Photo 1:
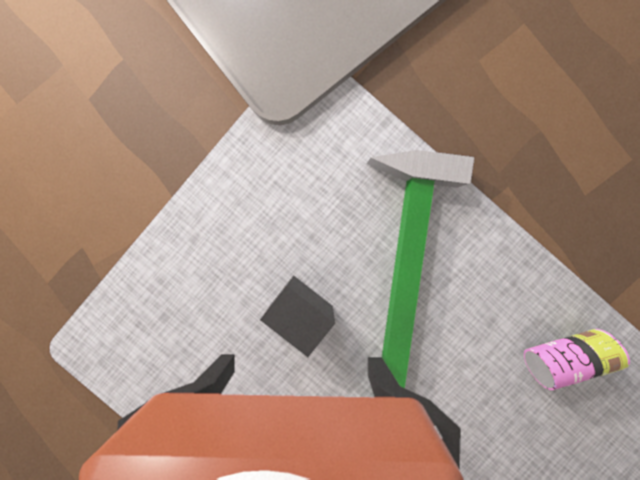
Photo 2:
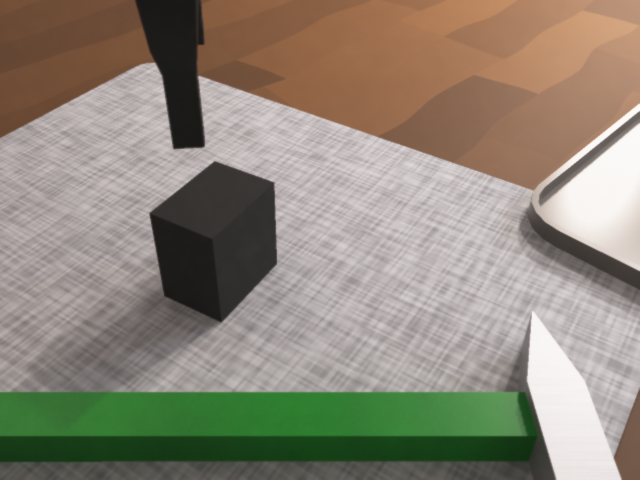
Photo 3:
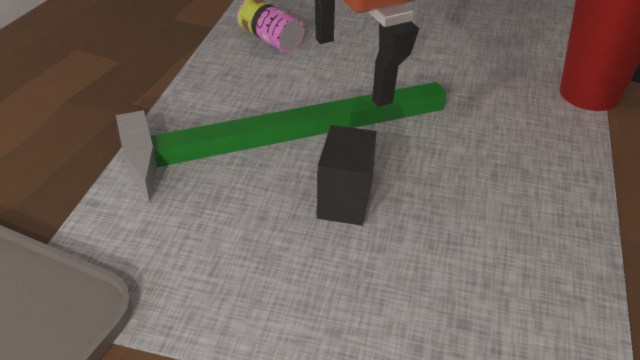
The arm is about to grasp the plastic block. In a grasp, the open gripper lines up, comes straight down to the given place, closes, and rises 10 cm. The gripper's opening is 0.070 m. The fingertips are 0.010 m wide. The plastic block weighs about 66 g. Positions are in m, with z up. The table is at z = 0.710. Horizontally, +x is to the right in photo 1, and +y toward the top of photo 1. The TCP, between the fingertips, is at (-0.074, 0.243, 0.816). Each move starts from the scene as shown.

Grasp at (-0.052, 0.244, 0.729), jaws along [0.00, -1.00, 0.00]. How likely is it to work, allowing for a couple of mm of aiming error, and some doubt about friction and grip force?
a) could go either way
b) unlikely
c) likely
b

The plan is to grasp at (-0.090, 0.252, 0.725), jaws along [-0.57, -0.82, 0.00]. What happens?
It's held firmly, and lifts cleanly.

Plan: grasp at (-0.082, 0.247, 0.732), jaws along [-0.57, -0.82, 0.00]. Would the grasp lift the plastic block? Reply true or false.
true

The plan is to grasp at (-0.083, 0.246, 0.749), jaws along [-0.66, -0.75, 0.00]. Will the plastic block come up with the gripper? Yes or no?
Yes

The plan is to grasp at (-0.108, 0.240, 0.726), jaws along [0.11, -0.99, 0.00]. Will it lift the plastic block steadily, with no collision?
No

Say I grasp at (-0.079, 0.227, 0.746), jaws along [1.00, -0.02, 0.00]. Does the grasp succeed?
No.

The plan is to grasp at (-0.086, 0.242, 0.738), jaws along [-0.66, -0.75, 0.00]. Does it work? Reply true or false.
true

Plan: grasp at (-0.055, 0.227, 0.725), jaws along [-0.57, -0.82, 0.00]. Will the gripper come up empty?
Yes.

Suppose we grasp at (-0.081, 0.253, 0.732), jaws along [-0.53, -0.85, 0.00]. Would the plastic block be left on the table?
No

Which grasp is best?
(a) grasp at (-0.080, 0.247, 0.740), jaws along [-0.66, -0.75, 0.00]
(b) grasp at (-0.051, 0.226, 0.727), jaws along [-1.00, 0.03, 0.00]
(a)
